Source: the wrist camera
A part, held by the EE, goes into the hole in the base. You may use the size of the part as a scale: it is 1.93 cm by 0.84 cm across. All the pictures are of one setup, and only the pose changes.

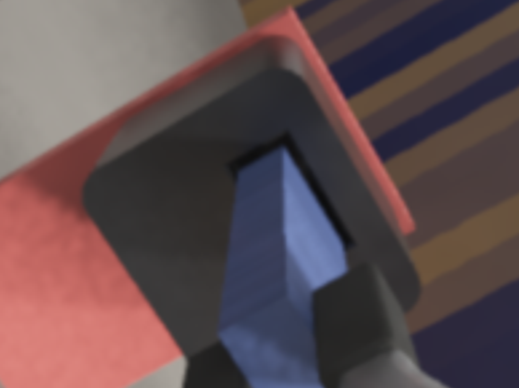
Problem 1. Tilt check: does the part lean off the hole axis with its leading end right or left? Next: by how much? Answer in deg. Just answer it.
0°

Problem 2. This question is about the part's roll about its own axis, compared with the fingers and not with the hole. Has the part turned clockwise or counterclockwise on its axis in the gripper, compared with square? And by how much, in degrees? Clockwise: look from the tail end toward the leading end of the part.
0°
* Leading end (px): (290, 207)
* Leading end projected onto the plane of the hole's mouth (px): (290, 206)
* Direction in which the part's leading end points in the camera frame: [0.01, -0.31, 0.95]
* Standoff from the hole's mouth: 1 mm

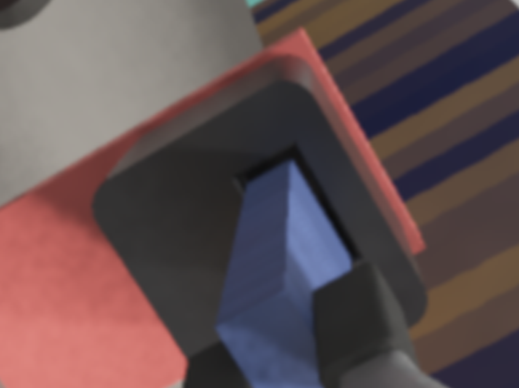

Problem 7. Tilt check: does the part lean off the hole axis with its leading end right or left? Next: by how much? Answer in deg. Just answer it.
0°

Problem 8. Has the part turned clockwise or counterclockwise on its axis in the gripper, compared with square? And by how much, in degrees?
0°
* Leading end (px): (298, 220)
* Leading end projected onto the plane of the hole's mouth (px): (298, 217)
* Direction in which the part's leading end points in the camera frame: [0.03, -0.27, 0.96]
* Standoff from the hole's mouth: 2 mm

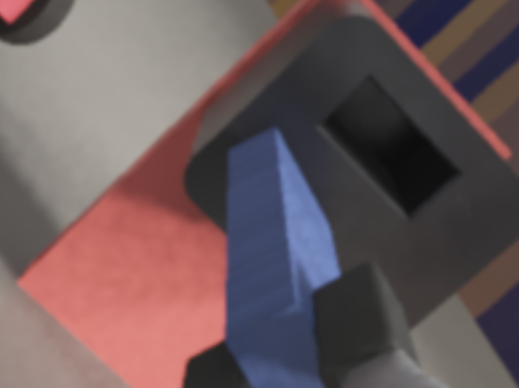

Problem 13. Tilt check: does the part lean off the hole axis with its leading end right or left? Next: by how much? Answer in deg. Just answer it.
Left, 1°

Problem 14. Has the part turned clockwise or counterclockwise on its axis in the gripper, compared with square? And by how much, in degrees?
Clockwise, 3°
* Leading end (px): (279, 187)
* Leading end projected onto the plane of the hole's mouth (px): (279, 182)
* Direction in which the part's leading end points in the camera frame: [-0.03, -0.37, 0.93]
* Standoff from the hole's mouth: 3 mm

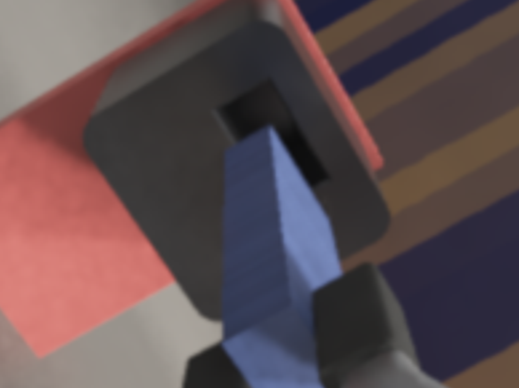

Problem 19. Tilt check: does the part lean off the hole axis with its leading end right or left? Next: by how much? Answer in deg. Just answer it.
0°

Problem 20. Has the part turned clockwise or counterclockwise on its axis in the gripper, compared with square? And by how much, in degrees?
0°
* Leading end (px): (277, 186)
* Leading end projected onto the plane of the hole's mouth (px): (272, 146)
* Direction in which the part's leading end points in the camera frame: [-0.03, -0.38, 0.92]
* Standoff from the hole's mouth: 22 mm

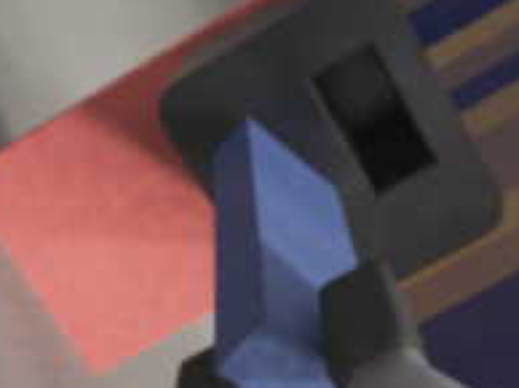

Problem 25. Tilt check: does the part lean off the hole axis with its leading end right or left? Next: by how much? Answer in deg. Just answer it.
Left, 3°

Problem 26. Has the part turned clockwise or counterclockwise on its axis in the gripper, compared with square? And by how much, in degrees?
Counterclockwise, 18°
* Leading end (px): (275, 171)
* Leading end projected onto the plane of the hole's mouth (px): (275, 169)
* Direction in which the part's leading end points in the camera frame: [-0.05, -0.42, 0.91]

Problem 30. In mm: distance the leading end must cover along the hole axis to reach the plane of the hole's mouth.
Hard to tell when looking along the axis: roughly 0 to 16 mm. A look from the side would settle it.

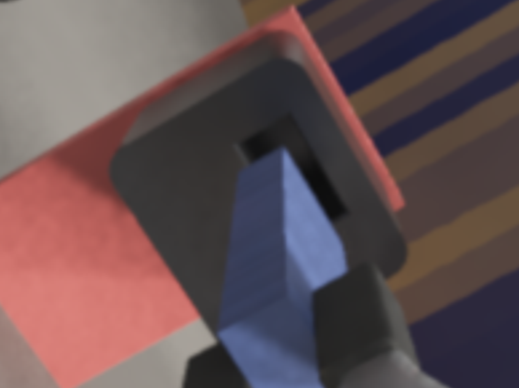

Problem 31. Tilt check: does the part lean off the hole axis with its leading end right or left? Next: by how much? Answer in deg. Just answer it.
0°

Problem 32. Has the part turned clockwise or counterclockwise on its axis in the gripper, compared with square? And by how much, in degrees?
0°
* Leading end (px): (290, 207)
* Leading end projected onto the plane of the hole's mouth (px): (288, 169)
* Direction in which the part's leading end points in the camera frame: [0.01, -0.31, 0.95]
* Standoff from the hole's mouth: 25 mm

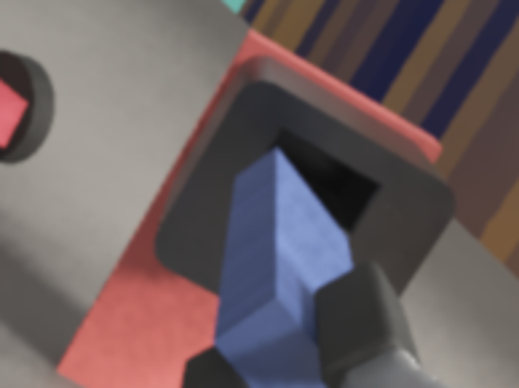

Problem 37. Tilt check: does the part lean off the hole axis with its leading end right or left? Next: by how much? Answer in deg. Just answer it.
Right, 1°

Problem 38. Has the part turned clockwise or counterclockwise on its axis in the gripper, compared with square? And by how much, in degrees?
Counterclockwise, 6°
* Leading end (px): (291, 207)
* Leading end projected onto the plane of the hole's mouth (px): (286, 167)
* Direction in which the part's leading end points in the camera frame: [0.01, -0.31, 0.95]

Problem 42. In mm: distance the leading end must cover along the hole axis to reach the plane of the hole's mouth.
Hard to tell when looking along the axis: roughly 25 to 45 mm. A look from the side would settle it.

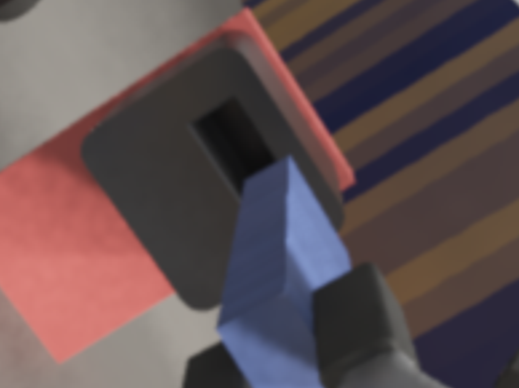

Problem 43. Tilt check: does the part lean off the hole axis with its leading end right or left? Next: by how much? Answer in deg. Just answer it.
0°

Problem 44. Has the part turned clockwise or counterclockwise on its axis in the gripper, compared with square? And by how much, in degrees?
0°
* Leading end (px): (296, 217)
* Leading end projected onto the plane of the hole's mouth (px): (296, 149)
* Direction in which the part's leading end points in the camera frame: [0.03, -0.28, 0.96]

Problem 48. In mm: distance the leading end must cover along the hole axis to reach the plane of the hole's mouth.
Hard to tell when looking along the axis: roughly 49 to 72 mm. A look from the side would settle it.
